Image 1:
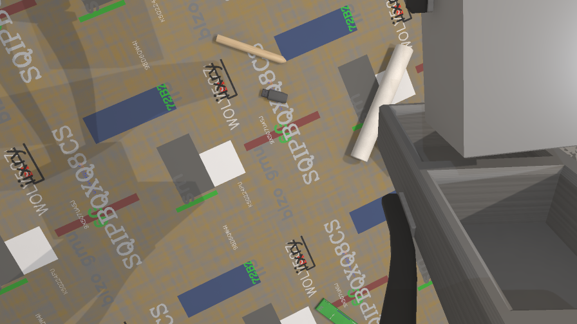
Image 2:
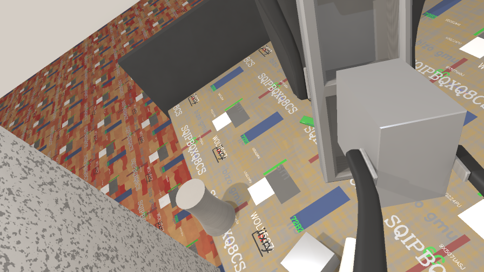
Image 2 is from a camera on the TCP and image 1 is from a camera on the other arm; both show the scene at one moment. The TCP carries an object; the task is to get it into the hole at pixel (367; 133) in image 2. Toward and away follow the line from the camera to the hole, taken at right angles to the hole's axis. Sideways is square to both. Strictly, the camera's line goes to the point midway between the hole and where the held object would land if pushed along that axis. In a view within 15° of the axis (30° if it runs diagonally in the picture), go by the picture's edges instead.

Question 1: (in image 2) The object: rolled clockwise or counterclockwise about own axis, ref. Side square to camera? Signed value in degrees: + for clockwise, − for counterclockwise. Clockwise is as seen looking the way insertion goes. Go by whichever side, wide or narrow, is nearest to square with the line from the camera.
32
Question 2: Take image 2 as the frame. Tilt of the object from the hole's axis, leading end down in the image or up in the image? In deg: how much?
Up, 7 degrees
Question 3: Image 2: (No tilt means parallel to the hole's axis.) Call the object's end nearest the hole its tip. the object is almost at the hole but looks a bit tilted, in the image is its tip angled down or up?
its tip is angled up.
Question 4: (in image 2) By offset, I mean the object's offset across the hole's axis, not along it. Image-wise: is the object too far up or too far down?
Too far up
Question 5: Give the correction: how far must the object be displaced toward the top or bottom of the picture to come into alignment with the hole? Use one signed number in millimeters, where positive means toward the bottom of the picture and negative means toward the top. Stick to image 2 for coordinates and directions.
+23.0 mm
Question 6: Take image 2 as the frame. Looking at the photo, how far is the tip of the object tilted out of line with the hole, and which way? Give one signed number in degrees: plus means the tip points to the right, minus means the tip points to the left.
-7°
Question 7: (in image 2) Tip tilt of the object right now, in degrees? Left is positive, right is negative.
+7°
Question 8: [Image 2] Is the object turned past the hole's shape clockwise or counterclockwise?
clockwise
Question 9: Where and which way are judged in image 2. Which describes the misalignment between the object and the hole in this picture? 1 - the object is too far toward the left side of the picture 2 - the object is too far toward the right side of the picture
1
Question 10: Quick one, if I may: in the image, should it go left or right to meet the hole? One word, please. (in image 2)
right
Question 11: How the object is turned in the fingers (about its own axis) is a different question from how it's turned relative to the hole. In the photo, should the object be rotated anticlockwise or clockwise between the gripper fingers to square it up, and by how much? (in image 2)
It should be rotated 6° clockwise between the fingers.
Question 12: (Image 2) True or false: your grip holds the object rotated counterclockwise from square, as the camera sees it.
True
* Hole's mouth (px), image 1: [457, 126]
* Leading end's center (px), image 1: [490, 131]
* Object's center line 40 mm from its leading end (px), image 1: [492, 8]
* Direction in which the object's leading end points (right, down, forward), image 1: [0.15, 0.94, 0.32]
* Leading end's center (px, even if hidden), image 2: [366, 102]
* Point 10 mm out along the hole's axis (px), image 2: [372, 141]
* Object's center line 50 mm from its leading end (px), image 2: [411, 160]
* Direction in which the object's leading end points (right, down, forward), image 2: [-0.07, -0.57, 0.82]
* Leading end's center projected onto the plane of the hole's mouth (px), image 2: [362, 97]
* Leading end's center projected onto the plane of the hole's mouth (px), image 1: [486, 152]
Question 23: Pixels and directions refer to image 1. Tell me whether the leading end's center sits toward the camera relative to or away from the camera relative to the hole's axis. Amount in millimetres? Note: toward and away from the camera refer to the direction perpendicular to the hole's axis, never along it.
Toward, 21.2 mm
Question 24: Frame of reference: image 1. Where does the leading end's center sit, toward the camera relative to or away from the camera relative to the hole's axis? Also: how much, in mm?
Toward, 21.2 mm
